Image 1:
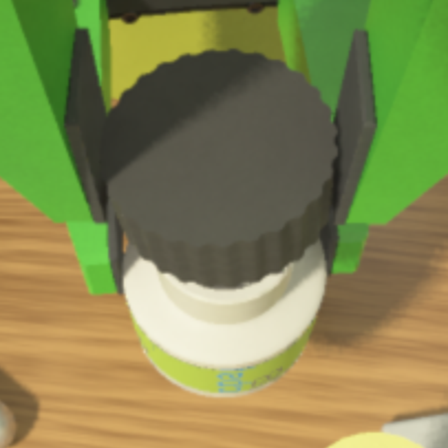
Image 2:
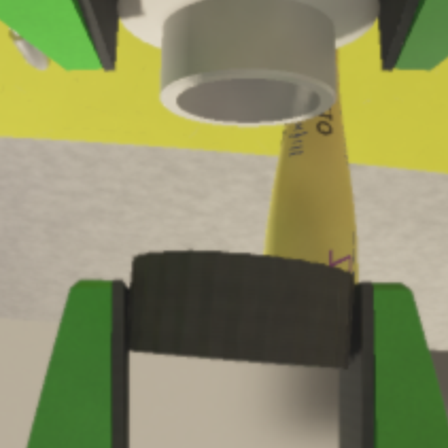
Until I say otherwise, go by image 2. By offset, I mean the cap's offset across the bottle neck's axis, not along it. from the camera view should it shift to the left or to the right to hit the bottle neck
to the right

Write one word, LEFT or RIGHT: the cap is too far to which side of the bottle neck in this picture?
LEFT

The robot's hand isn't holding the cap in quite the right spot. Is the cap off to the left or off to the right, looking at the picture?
It's off to the left.

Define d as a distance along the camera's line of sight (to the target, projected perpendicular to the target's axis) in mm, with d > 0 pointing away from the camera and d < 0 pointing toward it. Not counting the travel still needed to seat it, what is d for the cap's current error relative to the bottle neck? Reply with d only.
3.8

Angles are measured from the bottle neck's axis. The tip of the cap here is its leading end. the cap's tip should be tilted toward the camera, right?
yes

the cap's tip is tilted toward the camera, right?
no

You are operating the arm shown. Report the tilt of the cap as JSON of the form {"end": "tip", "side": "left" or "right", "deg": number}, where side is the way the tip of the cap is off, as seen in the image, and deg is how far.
{"end": "tip", "side": "right", "deg": 5}

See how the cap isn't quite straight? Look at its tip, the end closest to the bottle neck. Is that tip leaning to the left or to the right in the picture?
Right
